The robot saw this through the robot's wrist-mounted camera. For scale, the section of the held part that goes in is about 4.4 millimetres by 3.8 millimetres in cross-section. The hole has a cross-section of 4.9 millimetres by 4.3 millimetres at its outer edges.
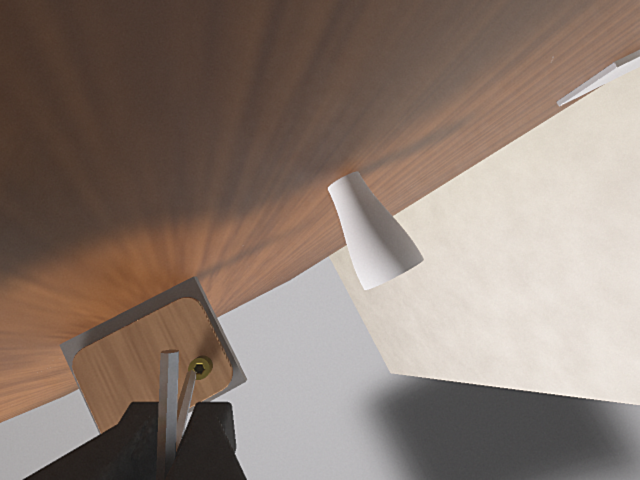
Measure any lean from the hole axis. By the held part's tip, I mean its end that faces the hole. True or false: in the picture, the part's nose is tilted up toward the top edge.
True

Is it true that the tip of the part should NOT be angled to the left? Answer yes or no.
yes

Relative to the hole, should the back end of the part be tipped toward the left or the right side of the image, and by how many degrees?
Toward the left side, 12 degrees
